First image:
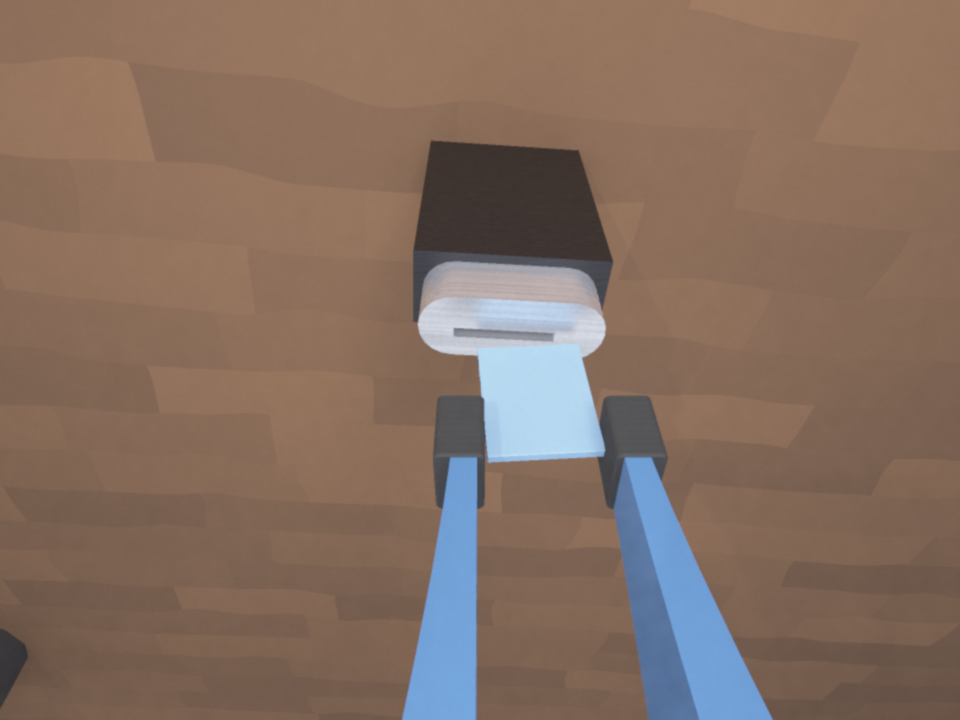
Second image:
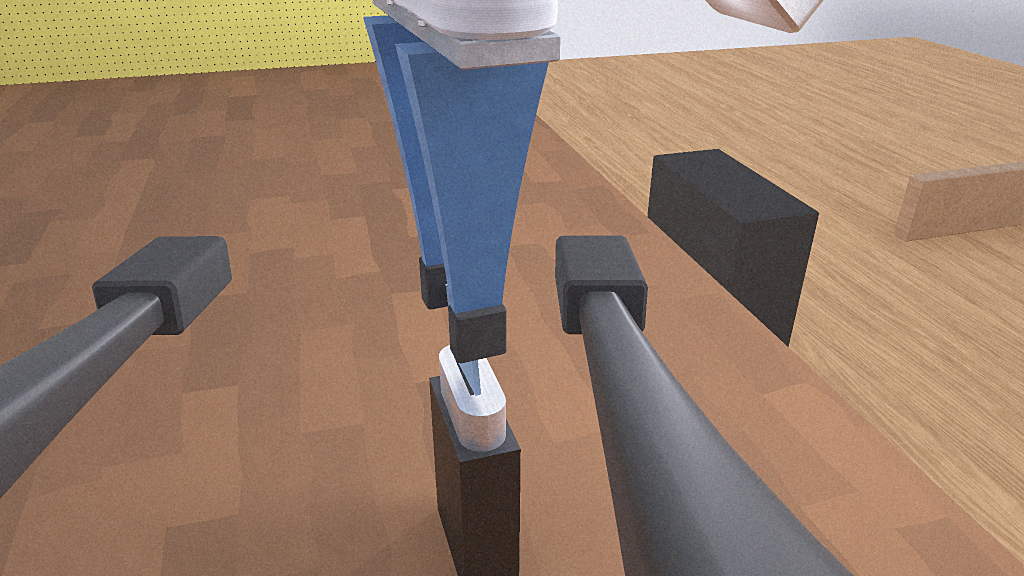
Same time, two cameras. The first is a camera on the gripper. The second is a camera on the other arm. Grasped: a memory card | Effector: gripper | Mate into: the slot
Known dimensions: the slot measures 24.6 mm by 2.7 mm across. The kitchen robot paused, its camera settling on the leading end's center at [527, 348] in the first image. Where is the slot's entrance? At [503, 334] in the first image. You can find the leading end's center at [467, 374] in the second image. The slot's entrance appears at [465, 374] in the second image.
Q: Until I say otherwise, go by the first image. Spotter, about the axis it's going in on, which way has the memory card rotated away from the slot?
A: Counterclockwise
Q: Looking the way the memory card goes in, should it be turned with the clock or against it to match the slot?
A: With it
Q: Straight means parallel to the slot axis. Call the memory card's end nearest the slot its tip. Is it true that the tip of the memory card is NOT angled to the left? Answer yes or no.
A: no
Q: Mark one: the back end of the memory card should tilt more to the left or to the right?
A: left
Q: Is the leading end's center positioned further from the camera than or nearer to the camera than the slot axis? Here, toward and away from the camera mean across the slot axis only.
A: Further
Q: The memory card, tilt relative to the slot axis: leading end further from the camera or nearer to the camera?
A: Nearer
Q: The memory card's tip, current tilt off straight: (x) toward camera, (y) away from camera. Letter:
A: x
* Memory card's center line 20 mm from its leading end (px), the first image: [538, 412]
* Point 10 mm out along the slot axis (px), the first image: [505, 361]
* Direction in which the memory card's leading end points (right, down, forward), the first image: [-0.07, -0.70, 0.71]
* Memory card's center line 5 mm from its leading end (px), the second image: [466, 363]
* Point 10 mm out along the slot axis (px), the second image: [464, 352]
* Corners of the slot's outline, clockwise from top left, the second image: [453, 356], [460, 355], [477, 394], [470, 395]
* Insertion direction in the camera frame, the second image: [0.00, 0.87, 0.50]
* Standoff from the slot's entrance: 4.3 mm
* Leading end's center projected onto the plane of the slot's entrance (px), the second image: [467, 383]
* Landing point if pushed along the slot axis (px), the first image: [526, 337]
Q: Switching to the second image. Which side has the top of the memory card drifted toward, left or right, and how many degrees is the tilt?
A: Left, 3°
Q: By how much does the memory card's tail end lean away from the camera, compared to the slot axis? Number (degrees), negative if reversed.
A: -5
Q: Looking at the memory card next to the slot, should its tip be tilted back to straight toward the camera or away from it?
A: Its tip should be tilted back toward the camera.
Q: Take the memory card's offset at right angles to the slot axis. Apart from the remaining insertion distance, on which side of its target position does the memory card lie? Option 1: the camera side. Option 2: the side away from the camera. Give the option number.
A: 1
